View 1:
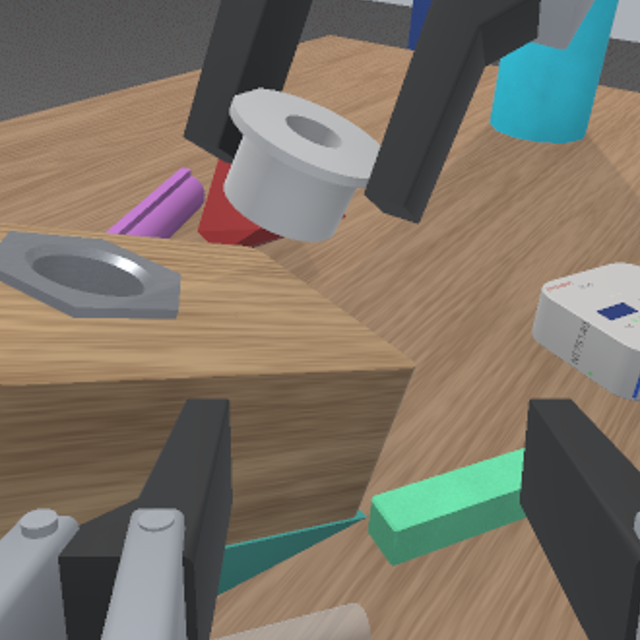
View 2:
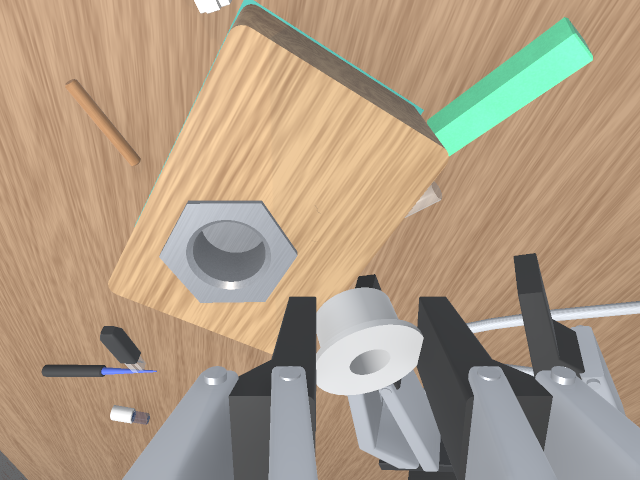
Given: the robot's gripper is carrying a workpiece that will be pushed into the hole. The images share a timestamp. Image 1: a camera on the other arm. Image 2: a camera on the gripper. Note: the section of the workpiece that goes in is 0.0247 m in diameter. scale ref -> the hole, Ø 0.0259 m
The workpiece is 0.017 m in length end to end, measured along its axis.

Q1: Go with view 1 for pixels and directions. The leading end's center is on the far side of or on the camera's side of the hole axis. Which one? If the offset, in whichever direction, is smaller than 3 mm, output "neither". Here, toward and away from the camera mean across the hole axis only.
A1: camera's side
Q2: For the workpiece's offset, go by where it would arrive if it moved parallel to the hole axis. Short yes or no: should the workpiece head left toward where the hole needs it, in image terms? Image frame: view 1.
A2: Yes
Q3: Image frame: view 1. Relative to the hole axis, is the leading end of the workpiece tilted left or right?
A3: left
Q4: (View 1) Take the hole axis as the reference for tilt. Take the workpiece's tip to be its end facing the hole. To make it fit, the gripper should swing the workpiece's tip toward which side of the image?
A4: Right
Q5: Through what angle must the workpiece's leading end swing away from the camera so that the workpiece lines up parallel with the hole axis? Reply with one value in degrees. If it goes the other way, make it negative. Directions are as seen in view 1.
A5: -14
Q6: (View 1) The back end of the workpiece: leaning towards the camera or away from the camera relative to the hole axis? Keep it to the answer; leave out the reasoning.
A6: towards
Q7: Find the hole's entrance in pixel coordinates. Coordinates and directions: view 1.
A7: (91, 268)
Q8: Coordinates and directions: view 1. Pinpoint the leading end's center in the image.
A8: (280, 206)
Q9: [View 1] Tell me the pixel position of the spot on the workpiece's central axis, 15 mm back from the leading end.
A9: (309, 142)
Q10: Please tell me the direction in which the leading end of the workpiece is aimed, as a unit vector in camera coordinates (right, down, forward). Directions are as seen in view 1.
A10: [-0.39, 0.76, 0.51]
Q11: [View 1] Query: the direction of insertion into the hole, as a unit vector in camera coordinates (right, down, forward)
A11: [-0.30, 0.90, 0.32]
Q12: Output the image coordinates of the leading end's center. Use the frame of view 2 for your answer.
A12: (352, 315)
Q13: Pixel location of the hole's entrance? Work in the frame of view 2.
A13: (228, 256)
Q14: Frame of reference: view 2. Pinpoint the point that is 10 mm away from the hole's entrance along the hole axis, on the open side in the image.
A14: (226, 272)
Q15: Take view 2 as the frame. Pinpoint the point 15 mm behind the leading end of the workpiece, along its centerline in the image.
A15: (367, 355)
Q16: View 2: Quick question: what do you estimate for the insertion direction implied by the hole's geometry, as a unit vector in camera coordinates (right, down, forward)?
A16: [-0.06, -0.53, 0.84]
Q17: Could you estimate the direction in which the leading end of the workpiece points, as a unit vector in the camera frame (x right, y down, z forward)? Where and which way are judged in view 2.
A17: [-0.23, -0.66, 0.71]
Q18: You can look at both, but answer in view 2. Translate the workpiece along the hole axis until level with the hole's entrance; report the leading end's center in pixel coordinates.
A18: (342, 257)
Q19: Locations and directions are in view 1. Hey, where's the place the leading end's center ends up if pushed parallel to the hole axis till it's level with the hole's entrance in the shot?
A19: (238, 340)
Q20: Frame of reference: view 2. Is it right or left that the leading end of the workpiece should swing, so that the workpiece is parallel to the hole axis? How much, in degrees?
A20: right, 10 degrees
